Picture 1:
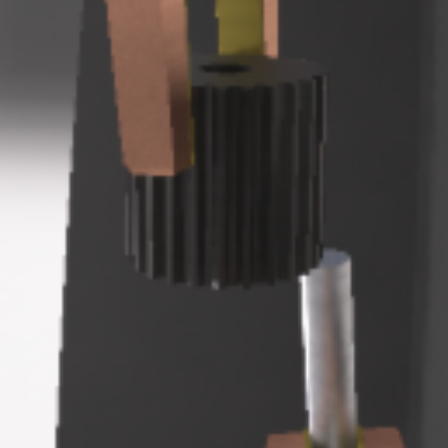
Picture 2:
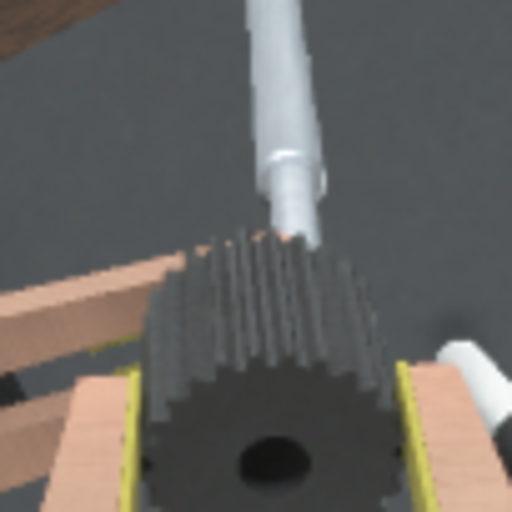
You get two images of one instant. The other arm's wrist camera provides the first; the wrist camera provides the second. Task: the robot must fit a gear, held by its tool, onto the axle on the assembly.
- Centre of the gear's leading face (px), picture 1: (224, 254)
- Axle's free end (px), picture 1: (325, 258)
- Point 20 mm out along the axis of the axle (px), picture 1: (316, 96)
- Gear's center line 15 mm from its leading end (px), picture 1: (225, 131)
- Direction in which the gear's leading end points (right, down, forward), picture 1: [-0.02, 0.95, 0.30]
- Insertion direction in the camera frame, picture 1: [0.07, 0.95, 0.31]
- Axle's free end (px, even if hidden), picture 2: (312, 415)
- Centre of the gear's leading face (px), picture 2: (259, 331)
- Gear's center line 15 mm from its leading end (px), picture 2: (269, 417)
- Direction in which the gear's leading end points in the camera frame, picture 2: [0.00, -0.39, 0.92]
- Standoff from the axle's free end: 1.8 mm
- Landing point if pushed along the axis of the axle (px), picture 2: (259, 322)
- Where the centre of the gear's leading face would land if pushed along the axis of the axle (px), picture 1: (225, 268)
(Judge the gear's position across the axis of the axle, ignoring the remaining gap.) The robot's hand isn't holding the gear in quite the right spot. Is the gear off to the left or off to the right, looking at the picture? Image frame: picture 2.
It's off to the left.
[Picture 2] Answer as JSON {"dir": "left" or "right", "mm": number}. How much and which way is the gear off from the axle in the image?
{"dir": "left", "mm": 4.7}
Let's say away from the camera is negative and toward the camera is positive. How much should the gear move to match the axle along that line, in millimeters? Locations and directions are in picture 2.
-11.0 mm
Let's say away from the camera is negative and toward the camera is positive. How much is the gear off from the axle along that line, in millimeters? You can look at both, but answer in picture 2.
+11.0 mm
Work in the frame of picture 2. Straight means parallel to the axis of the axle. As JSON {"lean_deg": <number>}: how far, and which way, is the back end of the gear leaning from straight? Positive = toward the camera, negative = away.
{"lean_deg": -4.3}
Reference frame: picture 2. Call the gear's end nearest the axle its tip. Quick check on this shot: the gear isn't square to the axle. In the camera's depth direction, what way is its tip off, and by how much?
Toward the camera, 4.3°
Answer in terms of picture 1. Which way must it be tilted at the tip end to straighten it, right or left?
right
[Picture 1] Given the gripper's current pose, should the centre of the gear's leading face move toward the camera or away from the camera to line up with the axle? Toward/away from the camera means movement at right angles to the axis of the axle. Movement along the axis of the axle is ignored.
Away
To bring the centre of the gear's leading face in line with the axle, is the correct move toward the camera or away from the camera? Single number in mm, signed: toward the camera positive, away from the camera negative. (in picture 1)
-1.3
